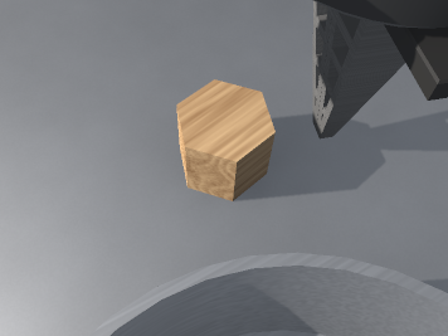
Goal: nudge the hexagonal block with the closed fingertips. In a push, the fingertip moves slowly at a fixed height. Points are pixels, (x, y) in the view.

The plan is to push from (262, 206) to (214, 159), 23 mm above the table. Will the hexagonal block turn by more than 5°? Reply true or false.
true
